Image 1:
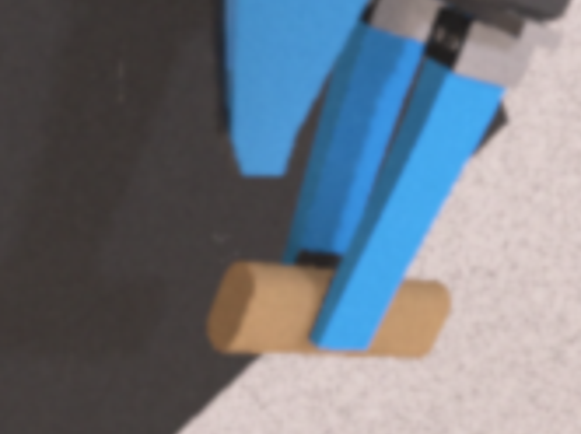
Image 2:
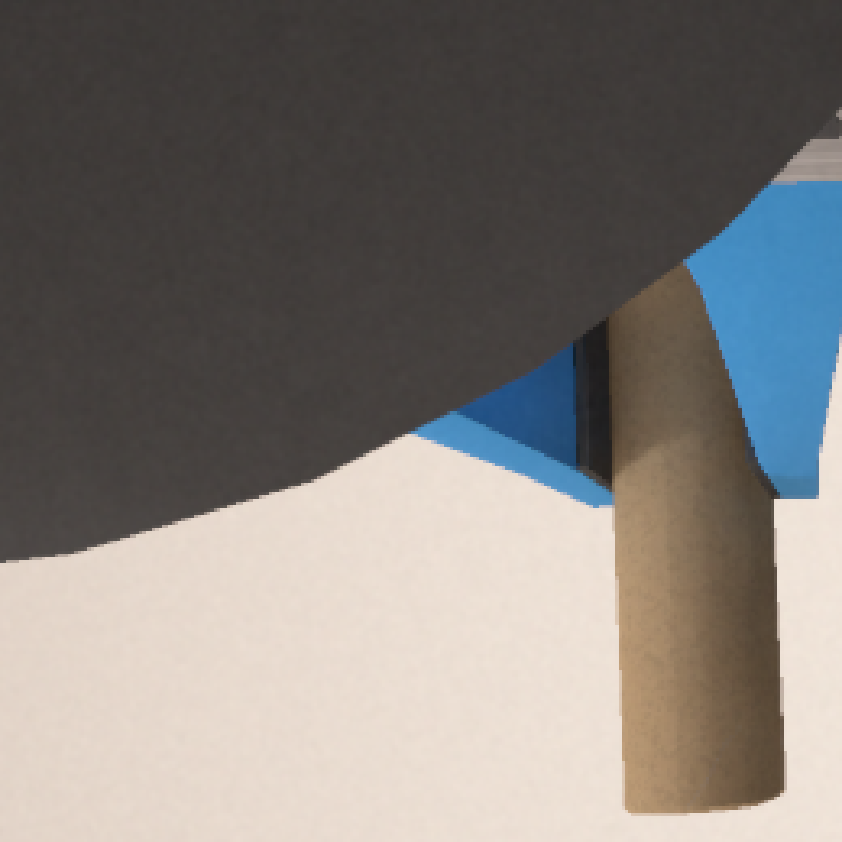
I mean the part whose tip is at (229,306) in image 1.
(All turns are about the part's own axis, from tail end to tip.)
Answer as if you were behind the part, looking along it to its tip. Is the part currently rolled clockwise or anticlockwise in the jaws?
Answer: Anticlockwise

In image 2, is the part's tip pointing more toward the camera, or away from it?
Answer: Away

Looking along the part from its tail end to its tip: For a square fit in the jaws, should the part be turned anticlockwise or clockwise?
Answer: Clockwise
